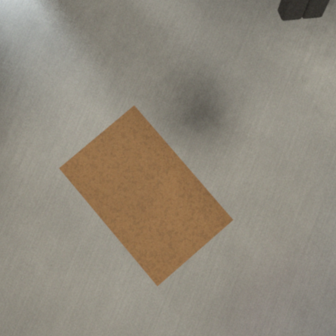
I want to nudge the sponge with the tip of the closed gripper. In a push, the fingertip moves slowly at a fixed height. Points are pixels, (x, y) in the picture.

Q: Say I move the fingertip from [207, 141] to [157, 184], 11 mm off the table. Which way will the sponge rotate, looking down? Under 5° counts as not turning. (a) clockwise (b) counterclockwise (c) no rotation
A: c
